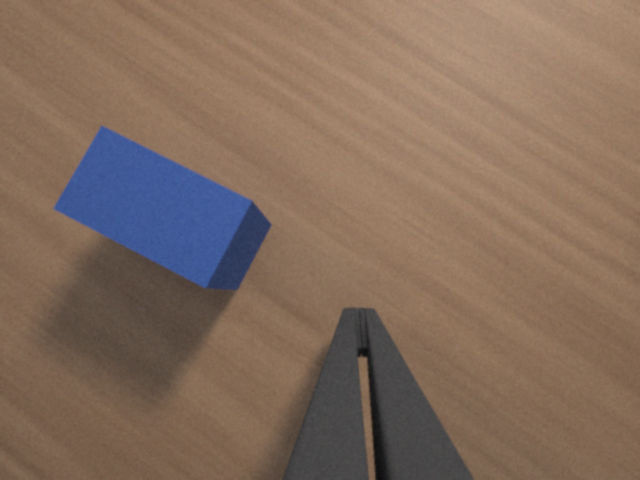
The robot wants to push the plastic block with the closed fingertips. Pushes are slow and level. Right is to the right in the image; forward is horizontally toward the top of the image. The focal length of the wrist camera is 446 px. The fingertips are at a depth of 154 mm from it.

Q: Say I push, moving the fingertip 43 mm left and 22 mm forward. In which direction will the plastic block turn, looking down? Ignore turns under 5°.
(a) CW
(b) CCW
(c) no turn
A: c
